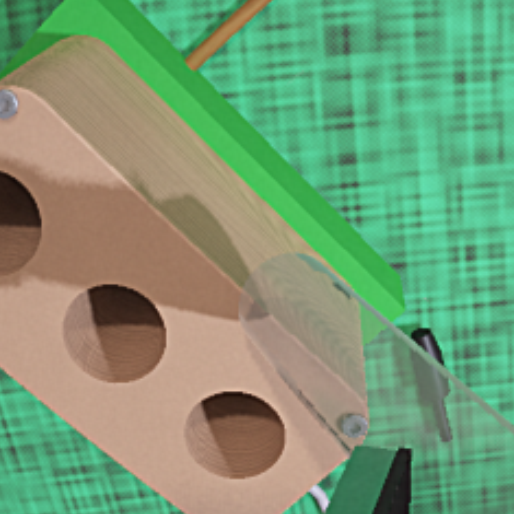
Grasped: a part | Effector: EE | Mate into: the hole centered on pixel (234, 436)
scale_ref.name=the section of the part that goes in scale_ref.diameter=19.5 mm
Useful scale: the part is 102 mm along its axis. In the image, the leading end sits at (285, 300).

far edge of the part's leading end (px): (281, 344)
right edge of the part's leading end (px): (327, 300)
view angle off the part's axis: 28°
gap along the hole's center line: 9.7 mm
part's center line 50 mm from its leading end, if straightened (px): (275, 450)
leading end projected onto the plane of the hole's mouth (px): (287, 279)
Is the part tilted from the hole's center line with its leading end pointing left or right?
left
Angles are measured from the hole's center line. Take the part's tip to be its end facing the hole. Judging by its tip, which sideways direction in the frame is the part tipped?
Left
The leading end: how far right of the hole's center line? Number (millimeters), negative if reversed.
+7.3
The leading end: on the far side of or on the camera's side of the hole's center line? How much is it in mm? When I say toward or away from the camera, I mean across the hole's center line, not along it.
camera's side, 37.5 mm
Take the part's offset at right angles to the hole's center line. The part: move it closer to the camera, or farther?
Farther
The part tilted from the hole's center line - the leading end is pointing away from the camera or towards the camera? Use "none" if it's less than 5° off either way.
away
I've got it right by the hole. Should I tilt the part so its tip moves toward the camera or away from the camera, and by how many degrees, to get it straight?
Tip toward the camera, 6°
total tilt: 22°
